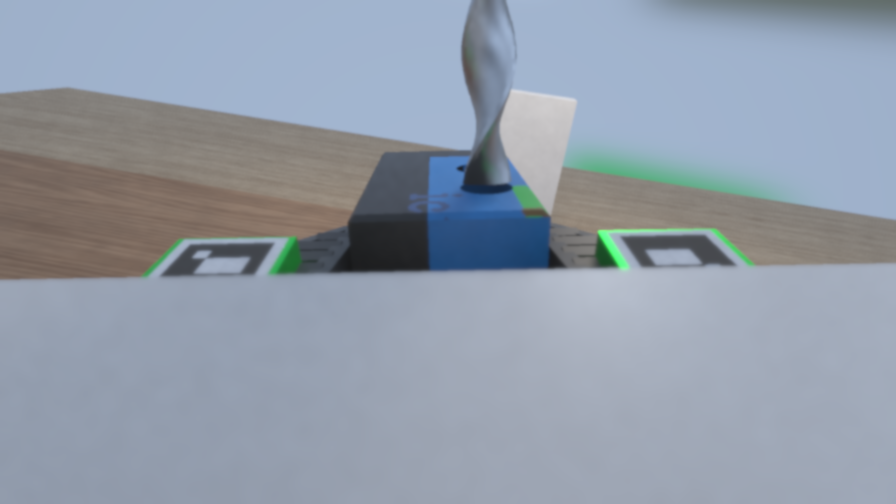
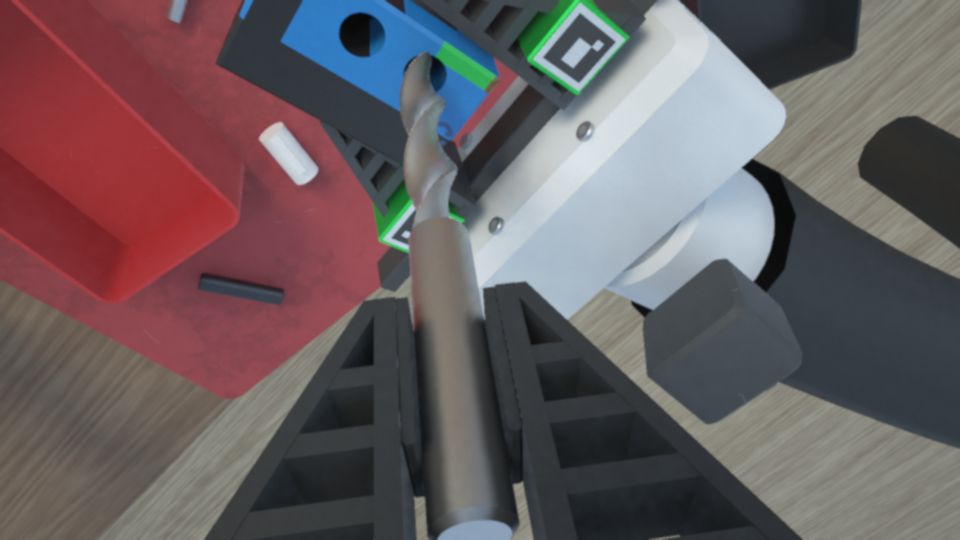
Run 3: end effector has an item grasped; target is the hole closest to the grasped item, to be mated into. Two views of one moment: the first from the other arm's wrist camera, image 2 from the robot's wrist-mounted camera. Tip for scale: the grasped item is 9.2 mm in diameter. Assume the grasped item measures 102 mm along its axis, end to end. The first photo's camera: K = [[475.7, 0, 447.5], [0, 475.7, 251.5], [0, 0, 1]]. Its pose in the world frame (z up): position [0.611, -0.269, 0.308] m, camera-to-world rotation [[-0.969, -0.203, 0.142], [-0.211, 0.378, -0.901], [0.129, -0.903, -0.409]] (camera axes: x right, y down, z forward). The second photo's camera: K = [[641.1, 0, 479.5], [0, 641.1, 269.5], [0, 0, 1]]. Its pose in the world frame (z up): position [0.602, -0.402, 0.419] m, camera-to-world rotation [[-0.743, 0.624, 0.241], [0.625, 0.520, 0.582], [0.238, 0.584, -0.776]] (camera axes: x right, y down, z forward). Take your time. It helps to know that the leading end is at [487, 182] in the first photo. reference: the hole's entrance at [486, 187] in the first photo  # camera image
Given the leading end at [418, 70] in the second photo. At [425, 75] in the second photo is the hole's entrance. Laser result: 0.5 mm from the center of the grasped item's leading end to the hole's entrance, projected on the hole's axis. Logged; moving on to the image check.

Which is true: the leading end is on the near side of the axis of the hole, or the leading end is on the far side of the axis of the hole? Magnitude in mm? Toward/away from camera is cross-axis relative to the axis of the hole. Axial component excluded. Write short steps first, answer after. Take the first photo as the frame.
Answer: The first photo: leading end at [487, 182], hole at [486, 187]
The second photo: leading end at [418, 70], hole at [425, 75]
Let g be the gap along the axis, d the offset away from the first photo's camera, and s the offset to the right in the first photo
s ≈ 0.1 mm
In the first photo it looks 1.0 mm out along the axis: 0.97 g + 0.26 d = 1.0
In the second photo it looks -1.1 mm out along the axis: 0.43 g - 0.66 d - 0.61 s = -1.1
Solving: g = 0.5 mm, d = 1.9 mm
Final answer: Far side, 1.9 mm

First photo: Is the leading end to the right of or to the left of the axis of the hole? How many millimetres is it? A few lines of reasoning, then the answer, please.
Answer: Leading end at [487, 182], hole at [486, 187]
Gap along the axis ≈ 0.5 mm
Pushed straight in, it lands at [487, 184]
Its miss has a component of 0.7 px right
Scale that way ≈ 5.6 px/mm
Offset = 0.7 / 5.6 = 0.1 mm
Final answer: Right, 0.1 mm
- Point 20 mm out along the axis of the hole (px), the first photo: [487, 66]
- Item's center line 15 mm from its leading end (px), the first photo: [488, 94]
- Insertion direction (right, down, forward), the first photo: [0.02, 0.92, 0.38]
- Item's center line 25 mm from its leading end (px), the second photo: [426, 130]
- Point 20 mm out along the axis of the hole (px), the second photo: [431, 121]
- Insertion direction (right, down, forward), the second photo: [-0.12, -0.67, 0.73]
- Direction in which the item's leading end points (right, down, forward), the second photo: [-0.12, -0.67, 0.73]
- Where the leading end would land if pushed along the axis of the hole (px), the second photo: [418, 69]

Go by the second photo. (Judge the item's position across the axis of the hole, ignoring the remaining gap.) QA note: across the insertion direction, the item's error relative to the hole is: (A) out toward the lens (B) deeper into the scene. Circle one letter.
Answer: A
